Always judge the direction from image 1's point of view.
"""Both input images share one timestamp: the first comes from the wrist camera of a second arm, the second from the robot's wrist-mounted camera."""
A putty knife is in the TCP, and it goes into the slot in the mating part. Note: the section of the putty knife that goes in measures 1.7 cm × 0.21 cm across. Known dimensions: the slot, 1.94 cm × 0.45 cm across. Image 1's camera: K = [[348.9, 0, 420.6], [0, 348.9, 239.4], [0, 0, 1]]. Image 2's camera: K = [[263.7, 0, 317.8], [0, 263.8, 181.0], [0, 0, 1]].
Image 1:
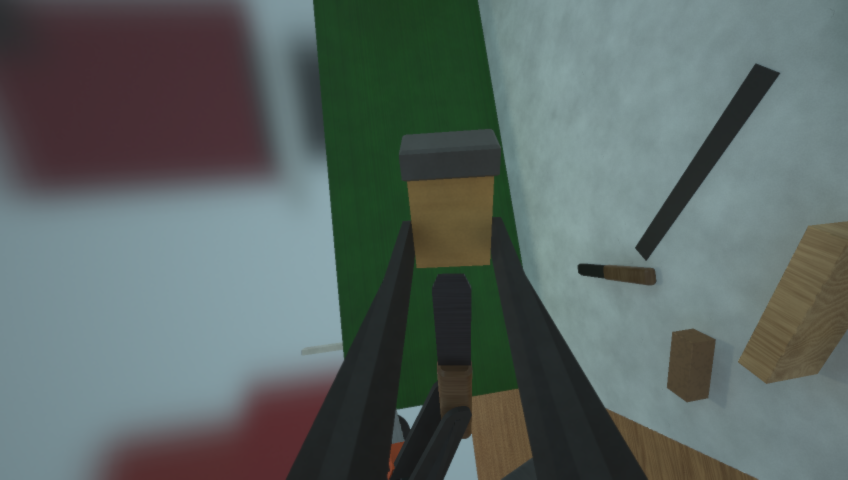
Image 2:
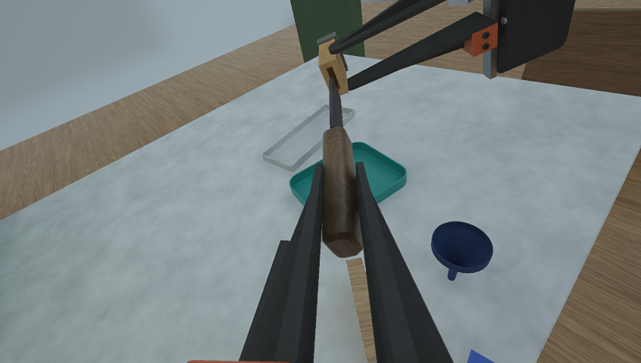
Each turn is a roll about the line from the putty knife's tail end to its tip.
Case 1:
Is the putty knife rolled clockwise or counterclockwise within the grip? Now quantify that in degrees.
Clockwise, 21°
